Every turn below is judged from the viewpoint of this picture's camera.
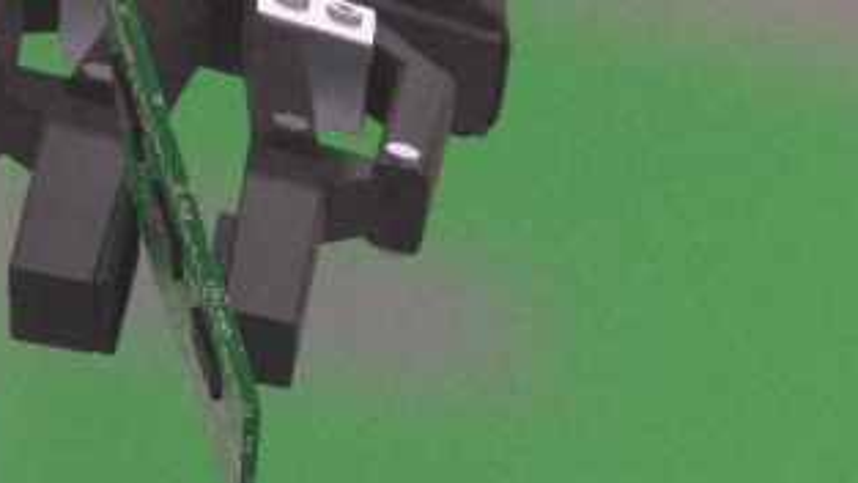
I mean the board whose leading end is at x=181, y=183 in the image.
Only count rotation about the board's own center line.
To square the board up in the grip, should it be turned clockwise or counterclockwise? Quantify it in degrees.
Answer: Clockwise, 20 degrees
